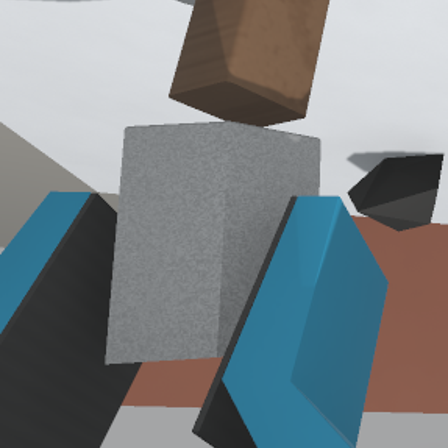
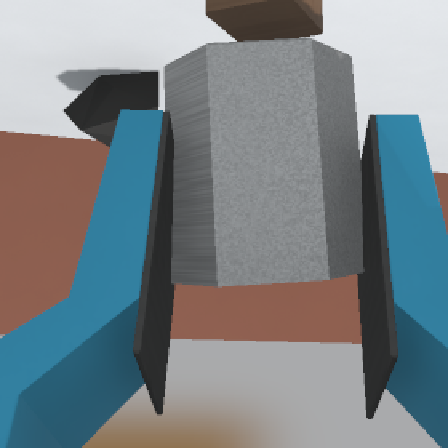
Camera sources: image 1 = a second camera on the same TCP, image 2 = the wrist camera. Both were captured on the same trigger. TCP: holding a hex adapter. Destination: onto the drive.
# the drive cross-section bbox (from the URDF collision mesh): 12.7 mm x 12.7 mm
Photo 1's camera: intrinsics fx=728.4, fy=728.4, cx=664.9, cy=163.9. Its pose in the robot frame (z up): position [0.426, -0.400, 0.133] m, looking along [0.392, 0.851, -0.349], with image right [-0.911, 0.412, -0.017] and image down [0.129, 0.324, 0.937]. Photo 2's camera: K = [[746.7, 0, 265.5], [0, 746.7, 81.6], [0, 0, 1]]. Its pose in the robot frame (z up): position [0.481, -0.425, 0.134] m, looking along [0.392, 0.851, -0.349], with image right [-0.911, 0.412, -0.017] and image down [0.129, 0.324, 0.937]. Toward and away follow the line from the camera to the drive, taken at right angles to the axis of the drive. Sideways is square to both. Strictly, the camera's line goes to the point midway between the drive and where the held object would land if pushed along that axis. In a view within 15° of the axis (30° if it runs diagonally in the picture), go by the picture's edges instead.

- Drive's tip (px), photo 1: [238, 107]
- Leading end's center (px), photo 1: [228, 142]
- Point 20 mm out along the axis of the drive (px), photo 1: [205, 245]
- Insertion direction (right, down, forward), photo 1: [0.02, -0.94, 0.35]
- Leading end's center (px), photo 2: [257, 59]
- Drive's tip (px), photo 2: [265, 23]
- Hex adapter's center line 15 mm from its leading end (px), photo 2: [264, 170]
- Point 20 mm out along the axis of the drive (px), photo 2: [262, 165]
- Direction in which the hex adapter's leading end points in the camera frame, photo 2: [-0.06, -0.98, 0.19]
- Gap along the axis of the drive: 5 mm
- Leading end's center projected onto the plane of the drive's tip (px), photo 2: [258, 26]
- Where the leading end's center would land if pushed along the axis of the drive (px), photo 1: [236, 110]

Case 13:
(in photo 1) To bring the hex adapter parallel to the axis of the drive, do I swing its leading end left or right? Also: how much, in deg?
9° right

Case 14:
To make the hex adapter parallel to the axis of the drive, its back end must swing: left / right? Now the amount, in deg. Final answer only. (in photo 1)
9° left

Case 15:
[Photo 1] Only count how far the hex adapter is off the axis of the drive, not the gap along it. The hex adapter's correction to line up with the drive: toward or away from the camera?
Toward

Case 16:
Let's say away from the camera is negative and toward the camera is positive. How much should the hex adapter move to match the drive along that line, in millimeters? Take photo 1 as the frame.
+1 mm

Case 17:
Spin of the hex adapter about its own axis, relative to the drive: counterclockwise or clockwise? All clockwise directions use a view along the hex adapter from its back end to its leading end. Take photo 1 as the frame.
Counterclockwise

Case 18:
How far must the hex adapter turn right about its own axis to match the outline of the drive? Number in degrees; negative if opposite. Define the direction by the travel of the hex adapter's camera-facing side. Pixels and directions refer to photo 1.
+35

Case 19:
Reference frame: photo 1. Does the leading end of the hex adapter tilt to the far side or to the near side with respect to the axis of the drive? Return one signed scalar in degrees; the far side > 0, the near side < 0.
-6

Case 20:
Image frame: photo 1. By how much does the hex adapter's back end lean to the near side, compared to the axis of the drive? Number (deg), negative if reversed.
-6
